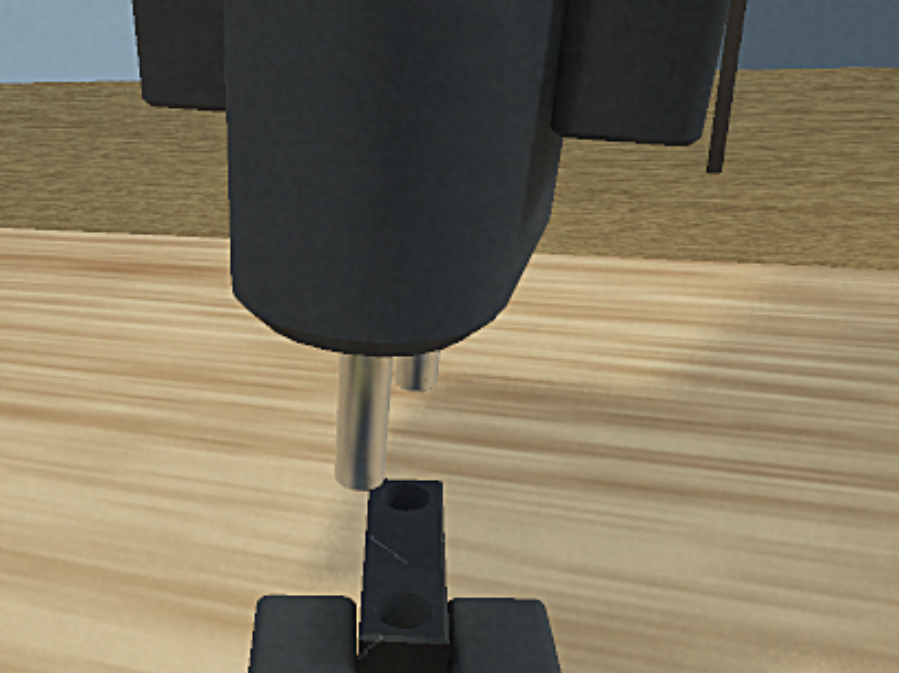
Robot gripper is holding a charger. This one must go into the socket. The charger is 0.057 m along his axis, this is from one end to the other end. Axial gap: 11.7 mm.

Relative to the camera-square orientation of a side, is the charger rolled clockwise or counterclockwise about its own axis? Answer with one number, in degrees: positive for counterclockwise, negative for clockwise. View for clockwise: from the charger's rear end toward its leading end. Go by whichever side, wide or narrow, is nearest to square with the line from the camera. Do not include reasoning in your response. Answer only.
-14

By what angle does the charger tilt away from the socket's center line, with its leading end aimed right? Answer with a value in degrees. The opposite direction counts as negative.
-2

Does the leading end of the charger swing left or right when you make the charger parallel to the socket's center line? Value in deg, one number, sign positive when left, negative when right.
-2

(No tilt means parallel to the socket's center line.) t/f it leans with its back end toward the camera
true

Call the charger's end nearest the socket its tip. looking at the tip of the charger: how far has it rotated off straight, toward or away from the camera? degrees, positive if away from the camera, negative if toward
+2°

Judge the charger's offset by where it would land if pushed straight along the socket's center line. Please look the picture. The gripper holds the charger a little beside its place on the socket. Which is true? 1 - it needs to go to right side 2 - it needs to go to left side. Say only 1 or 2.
1

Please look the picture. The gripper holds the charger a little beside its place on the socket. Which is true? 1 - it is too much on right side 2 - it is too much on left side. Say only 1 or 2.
2

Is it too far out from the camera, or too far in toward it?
Too far out from the camera, 3.1 mm.

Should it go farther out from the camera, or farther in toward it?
Farther in toward the camera, 3.1 mm.

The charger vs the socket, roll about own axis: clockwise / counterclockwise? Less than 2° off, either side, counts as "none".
clockwise
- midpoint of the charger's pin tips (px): (389, 429)
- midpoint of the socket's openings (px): (404, 549)
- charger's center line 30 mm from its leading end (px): (415, 93)
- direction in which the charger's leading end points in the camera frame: [-0.01, 0.80, 0.60]
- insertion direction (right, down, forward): [0.02, 0.82, 0.57]
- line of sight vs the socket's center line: 54°
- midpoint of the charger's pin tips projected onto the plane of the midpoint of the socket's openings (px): (385, 530)
